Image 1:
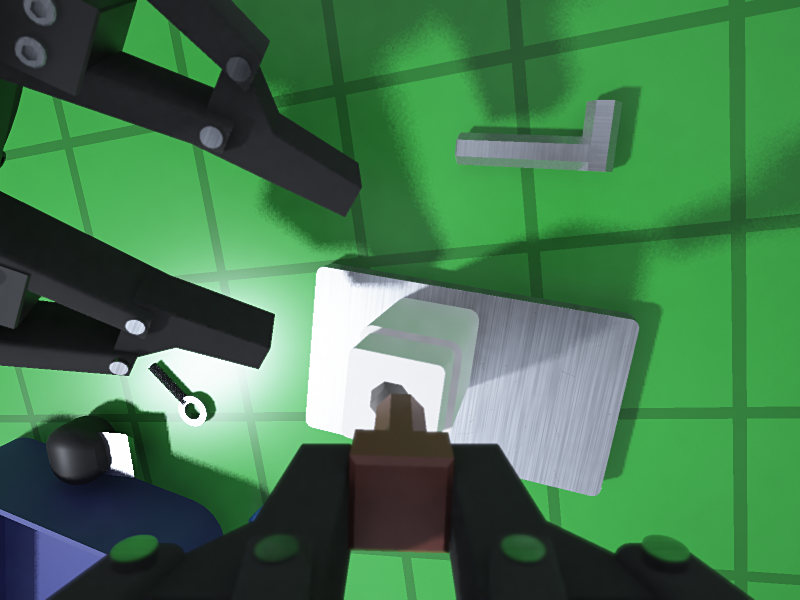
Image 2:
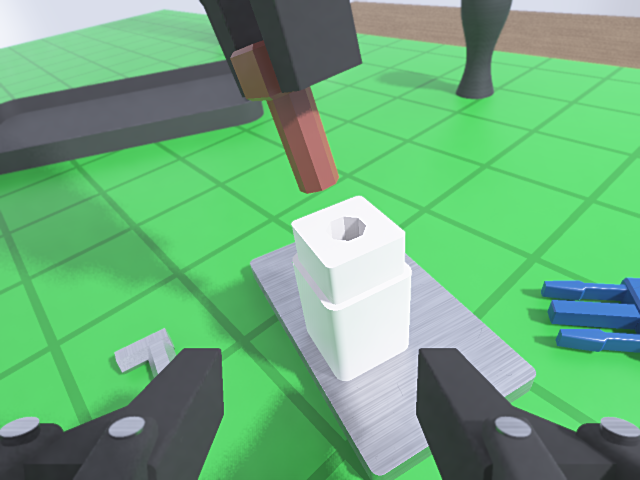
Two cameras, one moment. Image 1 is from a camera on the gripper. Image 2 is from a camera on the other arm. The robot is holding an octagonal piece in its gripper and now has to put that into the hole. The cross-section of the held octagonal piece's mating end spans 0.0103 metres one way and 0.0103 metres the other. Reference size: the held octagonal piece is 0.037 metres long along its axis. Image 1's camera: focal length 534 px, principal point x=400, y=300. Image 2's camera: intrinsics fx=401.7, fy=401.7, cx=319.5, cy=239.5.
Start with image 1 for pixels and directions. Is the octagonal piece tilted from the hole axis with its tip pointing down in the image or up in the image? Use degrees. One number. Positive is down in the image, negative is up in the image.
4

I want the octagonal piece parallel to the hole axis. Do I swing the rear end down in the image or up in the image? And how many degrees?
Down, 4 deg

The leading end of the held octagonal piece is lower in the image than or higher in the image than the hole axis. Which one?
Higher

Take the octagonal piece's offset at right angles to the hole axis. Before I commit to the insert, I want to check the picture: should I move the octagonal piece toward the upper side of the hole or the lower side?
Move it toward the lower side in the picture.

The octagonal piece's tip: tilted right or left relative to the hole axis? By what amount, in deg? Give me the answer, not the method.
Left, 15 deg

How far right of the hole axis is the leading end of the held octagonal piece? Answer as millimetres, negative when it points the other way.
5.9

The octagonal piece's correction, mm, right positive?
-5.9 mm
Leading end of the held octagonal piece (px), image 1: x=400, y=416
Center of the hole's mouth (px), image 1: x=390, y=402
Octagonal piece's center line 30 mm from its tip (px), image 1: x=400, y=486
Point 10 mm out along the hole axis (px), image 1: x=378, y=420
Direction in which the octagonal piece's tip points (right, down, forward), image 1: [0.00, -0.16, 0.99]
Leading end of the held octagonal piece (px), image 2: x=319, y=184
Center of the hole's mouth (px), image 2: x=346, y=228
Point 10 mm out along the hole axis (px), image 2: x=343, y=198
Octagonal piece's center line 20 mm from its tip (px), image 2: x=294, y=110
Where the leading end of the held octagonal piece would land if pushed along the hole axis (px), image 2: x=324, y=223
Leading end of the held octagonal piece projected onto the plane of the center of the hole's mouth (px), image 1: x=414, y=393
